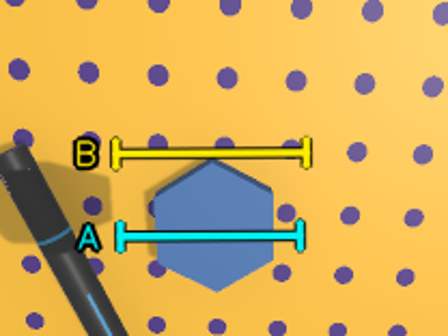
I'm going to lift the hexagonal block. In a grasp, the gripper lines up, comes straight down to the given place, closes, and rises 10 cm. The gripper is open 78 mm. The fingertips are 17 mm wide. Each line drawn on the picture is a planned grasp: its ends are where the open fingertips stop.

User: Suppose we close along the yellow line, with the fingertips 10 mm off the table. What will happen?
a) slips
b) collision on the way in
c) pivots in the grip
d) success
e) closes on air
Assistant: a
